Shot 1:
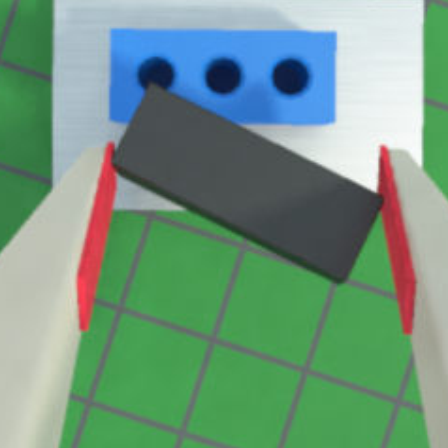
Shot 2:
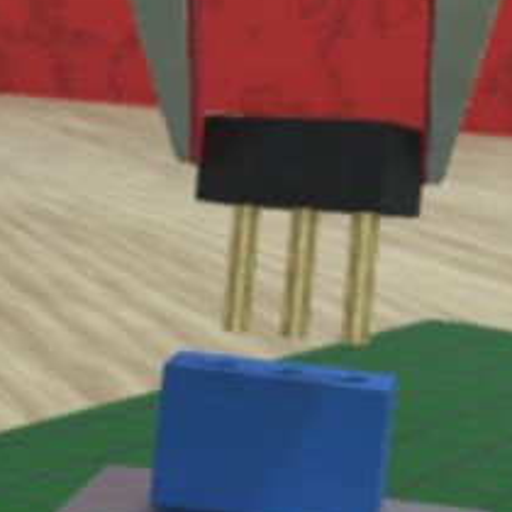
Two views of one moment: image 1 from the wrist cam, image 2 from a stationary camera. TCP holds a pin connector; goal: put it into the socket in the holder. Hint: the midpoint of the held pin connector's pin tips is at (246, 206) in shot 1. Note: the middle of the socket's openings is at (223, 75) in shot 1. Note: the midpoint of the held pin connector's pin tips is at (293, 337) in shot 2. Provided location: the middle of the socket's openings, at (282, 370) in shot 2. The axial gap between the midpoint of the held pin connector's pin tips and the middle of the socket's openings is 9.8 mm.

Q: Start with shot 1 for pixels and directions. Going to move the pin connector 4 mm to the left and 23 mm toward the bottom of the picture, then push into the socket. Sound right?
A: No. That move goes the wrong way. Tilt the pin connector's back end 9° toward the bottom of the picture, pivoting on its leading end. Twist it 26° anticlockwise, as seen from its back end. Shift the pin connector 4 mm to the left and 23 mm toward the top of the picture. Then slide it straight in.
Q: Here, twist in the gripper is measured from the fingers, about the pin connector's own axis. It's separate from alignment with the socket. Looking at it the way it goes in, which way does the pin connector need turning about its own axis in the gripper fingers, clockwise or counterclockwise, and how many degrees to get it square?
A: 26° counterclockwise
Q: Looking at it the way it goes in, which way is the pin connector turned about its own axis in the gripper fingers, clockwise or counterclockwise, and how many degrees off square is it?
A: 26° clockwise
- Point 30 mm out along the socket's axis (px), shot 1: (224, 64)
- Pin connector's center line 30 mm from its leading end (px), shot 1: (246, 185)
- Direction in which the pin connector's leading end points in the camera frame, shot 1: [0.02, 0.15, 0.99]
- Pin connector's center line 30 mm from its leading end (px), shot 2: (310, 161)
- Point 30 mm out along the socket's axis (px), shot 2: (299, 205)
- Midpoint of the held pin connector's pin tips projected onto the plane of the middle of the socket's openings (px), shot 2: (287, 395)
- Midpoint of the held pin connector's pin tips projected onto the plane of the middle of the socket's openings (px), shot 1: (245, 203)
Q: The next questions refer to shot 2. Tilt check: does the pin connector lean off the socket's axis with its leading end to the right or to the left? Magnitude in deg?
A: Right, 1°
